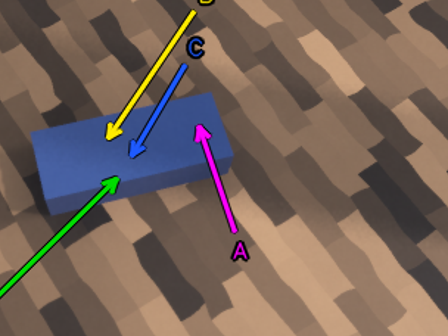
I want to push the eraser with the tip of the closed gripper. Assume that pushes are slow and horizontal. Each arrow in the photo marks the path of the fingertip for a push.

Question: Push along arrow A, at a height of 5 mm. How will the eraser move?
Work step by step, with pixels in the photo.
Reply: The push goes from [234, 231] to [199, 127].
In the photo, it goes mostly up.
The center of mass is at [131, 153].
The push's line passes right of the center of mass.
Pushing up, right of the center of mass, turns it counterclockwise.
Answer: It slides, and turns counterclockwise by about 35° (seen from above).
